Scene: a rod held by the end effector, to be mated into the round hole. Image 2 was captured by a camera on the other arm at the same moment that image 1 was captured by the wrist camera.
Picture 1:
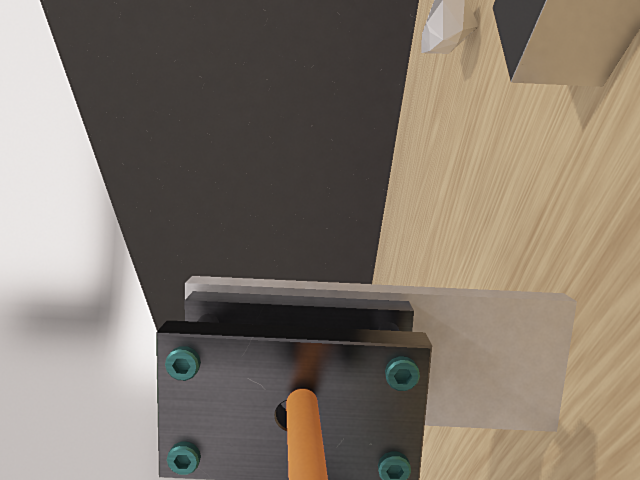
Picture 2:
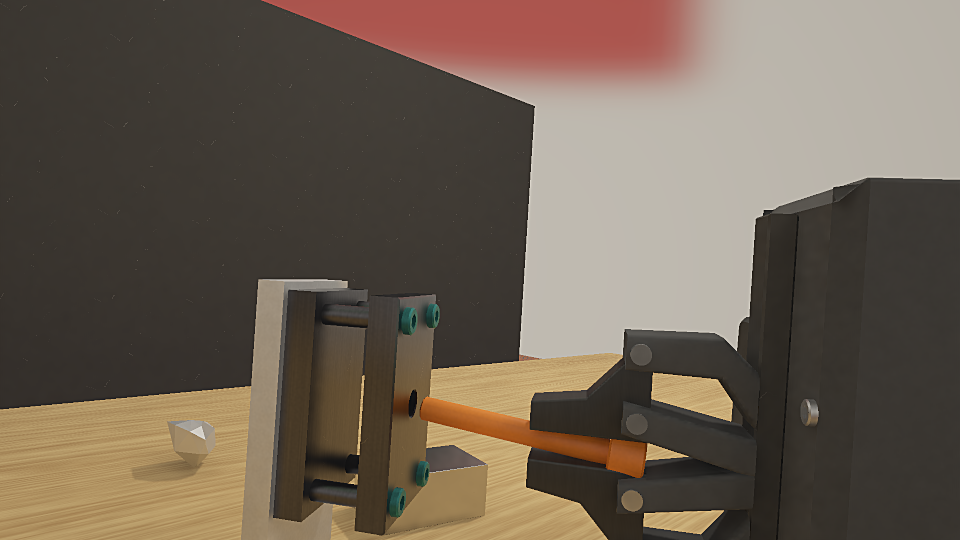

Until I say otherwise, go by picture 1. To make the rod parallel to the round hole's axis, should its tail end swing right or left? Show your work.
Tip at [301, 401]
10 mm back along its center line: [304, 435]
If it were straight, that would be at [299, 431]
The difference has a component of 5.9 px right
At about 5.82 px/mm, that's 5.9 / 5.82 = 1.0 mm
Its tail end leans asin(1.0 / 10) = 6° that way, so its tip points left
=> Left
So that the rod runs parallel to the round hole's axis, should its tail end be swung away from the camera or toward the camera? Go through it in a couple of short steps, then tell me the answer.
Tip at [301, 401]
10 mm back along its center line: [304, 435]
If it were straight, that would be at [299, 431]
The difference has a component of 3.6 px away from the camera
At about 5.26 px/mm, that's 3.6 / 5.26 = 0.7 mm
Its tail end leans asin(0.7 / 10) = 4° that way, so its tip points toward the camera
=> Toward
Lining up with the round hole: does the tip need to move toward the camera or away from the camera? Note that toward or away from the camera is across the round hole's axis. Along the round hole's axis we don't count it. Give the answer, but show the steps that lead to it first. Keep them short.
Picture 1: tip at [301, 401], round hole at [292, 415]
Picture 2: tip at [423, 407], round hole at [412, 403]
Let g be the gap along the axis, d the offset away from picture 1's camera, and s the offset to the right in picture 1
s ≈ 1.5 mm
In picture 1 it looks -2.8 mm out along the axis: 0.52 g + 0.86 d - 0.01 s = -2.8
In picture 2 it looks 2.7 mm out along the axis: 0.96 g - 0.28 d + 0.05 s = 2.7
Solving: g = 1.5 mm, d = -4.2 mm
=> Away
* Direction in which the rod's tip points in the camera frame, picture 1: [-0.08, -0.27, 0.96]
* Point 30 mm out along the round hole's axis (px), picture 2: [533, 417]
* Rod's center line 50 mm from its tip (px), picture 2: [623, 455]
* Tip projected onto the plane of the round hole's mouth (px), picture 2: [417, 407]
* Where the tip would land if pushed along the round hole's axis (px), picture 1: [302, 397]
